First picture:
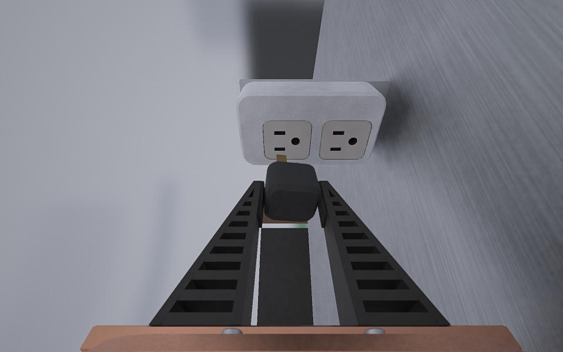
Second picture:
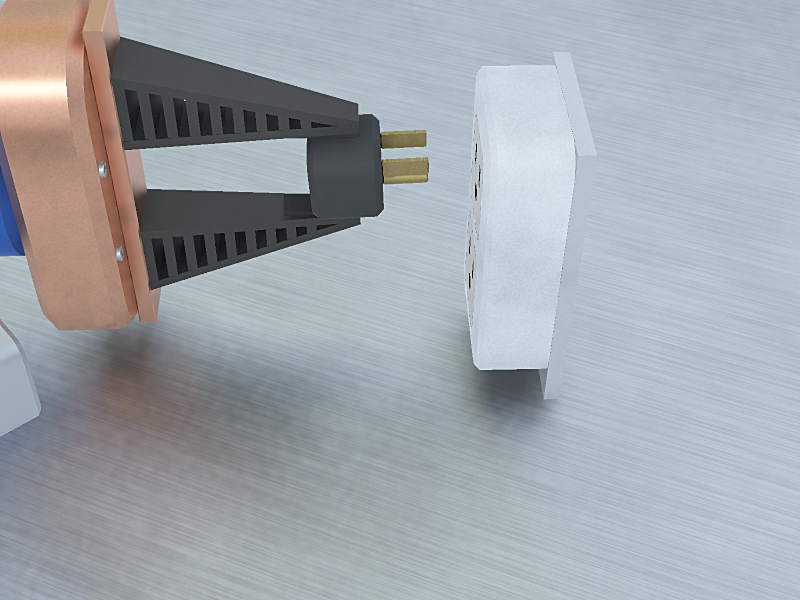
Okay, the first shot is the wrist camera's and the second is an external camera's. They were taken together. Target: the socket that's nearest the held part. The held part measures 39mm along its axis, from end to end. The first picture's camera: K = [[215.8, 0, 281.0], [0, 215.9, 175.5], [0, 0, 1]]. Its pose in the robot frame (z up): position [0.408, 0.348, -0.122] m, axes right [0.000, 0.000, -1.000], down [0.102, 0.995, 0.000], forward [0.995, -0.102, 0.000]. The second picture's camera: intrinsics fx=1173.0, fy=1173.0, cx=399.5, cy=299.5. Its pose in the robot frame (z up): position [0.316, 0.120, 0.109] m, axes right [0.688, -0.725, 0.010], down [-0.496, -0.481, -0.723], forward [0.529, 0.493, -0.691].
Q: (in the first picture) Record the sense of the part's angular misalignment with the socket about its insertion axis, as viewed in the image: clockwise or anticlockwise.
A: clockwise
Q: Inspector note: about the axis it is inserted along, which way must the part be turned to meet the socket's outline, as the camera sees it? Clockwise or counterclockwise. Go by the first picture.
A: counterclockwise
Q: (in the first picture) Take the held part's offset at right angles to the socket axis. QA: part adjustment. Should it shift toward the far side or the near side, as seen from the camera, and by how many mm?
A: Near side, 8.4 mm
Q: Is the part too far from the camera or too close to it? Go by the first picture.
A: Too far from the camera, by 8.4 mm.
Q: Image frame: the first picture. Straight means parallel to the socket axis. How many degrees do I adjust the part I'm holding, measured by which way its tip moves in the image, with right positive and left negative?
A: 3°
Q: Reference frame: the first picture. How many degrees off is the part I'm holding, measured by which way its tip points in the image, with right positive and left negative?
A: -3°
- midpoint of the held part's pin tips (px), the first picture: (287, 164)
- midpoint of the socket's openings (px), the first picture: (287, 141)
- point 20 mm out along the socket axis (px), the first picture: (287, 157)
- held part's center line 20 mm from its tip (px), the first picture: (289, 183)
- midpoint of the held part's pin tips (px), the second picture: (427, 162)
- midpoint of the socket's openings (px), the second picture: (476, 177)
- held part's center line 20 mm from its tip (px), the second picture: (367, 165)
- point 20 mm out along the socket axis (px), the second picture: (415, 178)
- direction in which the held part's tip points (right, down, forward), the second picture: [1.00, -0.05, 0.00]
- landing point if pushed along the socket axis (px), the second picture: (474, 162)
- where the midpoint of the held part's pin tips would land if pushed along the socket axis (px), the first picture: (286, 151)
